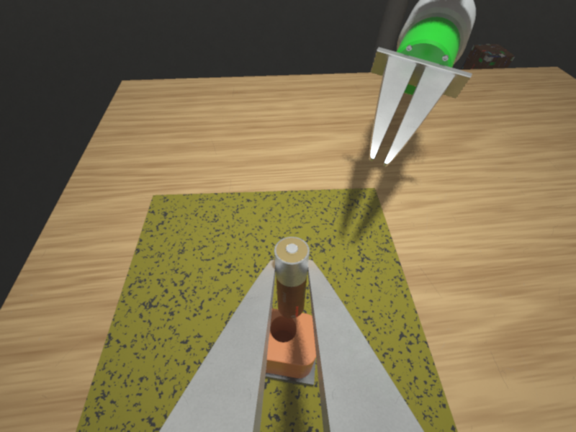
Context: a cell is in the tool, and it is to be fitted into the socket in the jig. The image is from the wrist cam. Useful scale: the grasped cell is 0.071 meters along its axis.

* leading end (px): (291,305)
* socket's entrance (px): (283,328)
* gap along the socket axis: 35.0 mm
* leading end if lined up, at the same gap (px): (284,310)
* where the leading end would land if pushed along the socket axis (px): (289,324)
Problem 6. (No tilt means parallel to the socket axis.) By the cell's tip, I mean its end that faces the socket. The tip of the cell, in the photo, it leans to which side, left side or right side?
right
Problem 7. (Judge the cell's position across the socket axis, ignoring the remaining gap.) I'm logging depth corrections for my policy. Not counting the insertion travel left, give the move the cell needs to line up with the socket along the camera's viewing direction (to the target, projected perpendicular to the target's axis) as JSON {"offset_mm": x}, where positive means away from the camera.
{"offset_mm": -4.0}
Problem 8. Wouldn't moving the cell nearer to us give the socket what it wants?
Yes
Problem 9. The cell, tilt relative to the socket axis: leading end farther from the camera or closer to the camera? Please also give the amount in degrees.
closer, 0.3°
